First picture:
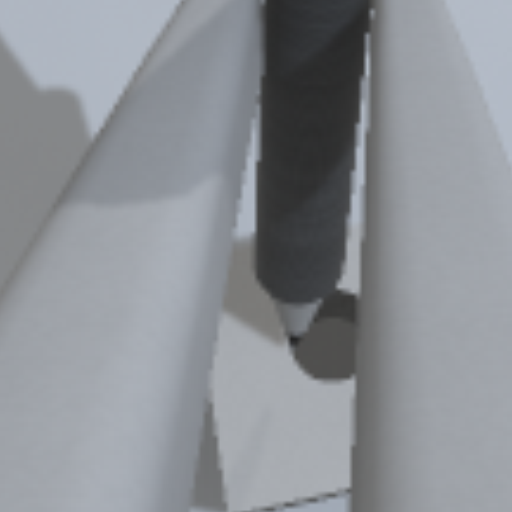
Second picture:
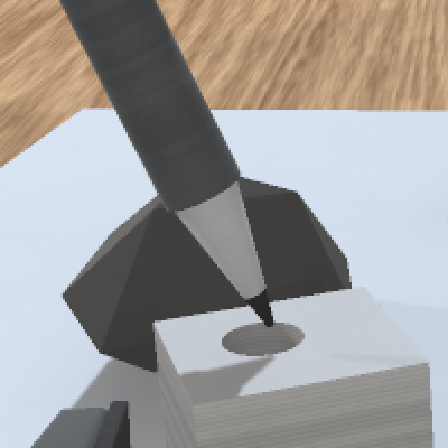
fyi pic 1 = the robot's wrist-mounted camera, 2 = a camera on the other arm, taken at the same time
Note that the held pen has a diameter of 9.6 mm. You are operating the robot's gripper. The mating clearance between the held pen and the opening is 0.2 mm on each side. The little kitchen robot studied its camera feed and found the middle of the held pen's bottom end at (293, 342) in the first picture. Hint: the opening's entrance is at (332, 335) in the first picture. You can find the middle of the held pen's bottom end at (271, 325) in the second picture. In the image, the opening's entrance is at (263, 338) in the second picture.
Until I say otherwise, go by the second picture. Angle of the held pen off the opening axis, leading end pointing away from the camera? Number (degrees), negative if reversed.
-2.2

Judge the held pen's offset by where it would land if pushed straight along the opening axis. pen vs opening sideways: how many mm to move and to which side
1.1 mm, left

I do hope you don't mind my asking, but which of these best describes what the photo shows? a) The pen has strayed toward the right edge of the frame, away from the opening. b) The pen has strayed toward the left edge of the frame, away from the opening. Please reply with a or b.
a

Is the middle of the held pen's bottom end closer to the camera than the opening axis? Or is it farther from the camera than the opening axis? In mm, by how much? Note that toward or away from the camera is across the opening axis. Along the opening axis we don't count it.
4.4 mm closer

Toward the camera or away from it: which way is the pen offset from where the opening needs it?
Toward

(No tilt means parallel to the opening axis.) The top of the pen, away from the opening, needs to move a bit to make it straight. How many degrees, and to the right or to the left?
20.8° to the right

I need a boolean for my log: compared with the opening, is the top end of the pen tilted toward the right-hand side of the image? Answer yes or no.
no
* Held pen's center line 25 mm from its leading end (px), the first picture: (301, 230)
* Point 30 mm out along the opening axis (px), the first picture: (332, 306)
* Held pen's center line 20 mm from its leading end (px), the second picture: (196, 178)
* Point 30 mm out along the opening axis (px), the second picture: (243, 99)
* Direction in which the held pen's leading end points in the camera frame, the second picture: [0.42, 0.87, 0.25]
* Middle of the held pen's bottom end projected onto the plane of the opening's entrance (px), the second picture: (273, 352)
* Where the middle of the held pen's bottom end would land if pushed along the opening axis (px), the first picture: (294, 344)
